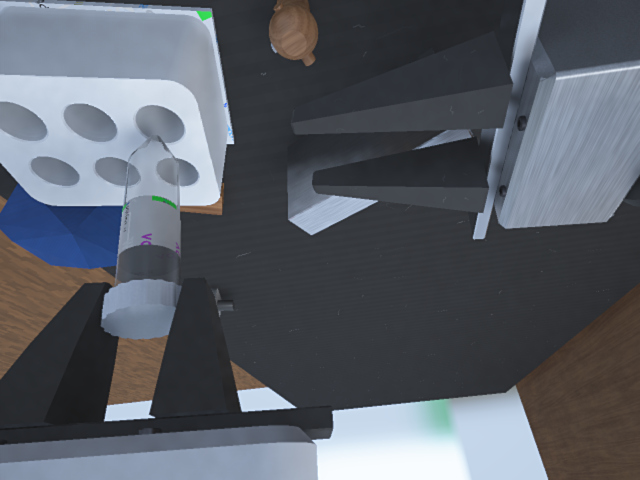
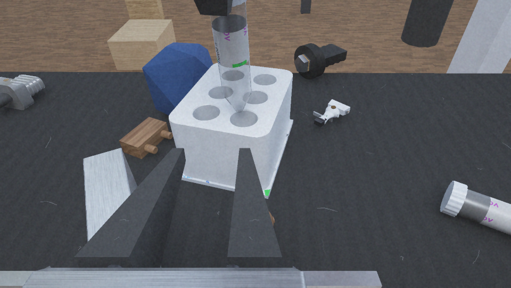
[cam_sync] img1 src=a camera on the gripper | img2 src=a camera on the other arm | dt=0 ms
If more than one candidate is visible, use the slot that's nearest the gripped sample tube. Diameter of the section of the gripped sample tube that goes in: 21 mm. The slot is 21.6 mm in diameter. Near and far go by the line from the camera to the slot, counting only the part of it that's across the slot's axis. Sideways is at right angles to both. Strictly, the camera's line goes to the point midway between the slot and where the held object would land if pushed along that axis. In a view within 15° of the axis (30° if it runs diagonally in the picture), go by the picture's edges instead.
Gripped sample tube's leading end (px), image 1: [155, 139]
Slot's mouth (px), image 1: [160, 126]
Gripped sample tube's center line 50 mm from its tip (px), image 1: [151, 218]
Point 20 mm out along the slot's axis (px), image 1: [151, 154]
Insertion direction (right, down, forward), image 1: [-0.07, -0.83, 0.56]
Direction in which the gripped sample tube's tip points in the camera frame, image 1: [-0.23, -0.80, 0.55]
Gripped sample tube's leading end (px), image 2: [239, 110]
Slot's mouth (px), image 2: [243, 117]
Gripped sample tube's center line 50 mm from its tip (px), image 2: [232, 54]
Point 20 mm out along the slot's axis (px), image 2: [242, 95]
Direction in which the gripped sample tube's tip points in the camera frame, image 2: [0.04, 0.63, 0.77]
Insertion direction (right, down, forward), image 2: [0.02, 0.75, 0.66]
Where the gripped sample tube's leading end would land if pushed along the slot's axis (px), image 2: [239, 115]
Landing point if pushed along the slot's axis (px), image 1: [157, 133]
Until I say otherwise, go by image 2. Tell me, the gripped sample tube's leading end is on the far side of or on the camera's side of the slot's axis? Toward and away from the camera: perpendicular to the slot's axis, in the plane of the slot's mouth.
Far side
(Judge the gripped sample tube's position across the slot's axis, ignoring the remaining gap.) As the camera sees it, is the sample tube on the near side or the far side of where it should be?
the far side
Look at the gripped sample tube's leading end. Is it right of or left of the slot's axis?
Left
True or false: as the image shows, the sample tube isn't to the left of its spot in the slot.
False
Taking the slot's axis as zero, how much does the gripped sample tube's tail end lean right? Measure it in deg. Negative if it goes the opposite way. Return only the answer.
-2
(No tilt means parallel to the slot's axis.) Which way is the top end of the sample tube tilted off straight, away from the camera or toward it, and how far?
Toward the camera, 9 degrees
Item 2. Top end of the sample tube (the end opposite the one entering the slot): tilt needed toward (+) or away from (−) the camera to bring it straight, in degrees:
-9°
